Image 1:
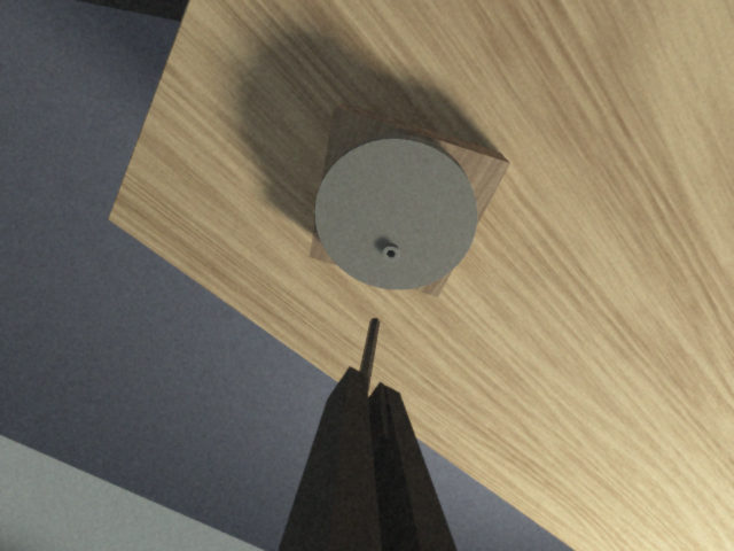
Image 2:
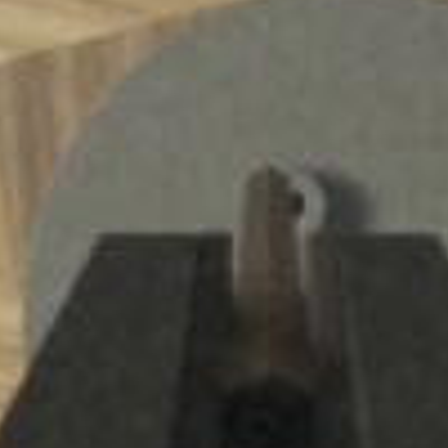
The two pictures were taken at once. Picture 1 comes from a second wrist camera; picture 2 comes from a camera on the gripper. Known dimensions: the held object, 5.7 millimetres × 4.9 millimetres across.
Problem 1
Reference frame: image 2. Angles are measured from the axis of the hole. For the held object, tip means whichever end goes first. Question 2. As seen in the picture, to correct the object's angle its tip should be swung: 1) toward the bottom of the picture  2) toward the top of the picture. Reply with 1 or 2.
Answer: 1

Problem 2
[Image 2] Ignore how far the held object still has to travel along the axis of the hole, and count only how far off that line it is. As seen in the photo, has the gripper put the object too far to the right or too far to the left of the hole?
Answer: It has put it too far to the left.

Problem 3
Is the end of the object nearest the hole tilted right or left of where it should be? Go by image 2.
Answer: left

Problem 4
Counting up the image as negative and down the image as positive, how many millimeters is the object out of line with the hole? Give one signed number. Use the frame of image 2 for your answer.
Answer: -7.3 mm

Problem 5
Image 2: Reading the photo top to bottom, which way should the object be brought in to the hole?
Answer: Toward the bottom
